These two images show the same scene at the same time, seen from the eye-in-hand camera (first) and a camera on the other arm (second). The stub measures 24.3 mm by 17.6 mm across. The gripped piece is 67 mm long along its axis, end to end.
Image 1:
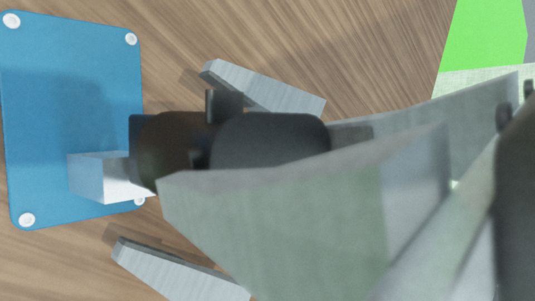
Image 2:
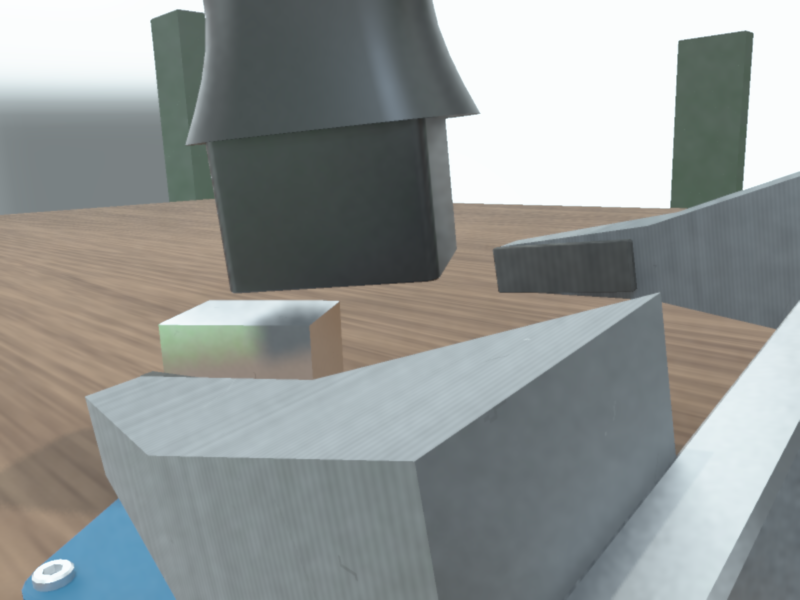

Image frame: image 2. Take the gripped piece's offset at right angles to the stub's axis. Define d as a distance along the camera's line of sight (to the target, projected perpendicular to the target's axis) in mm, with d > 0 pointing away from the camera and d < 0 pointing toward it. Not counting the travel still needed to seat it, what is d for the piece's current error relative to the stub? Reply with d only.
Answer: 7
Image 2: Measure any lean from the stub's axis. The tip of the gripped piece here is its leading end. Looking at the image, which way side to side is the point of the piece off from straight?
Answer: Right
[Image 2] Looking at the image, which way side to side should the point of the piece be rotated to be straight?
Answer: Left
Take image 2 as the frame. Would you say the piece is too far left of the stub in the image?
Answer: No
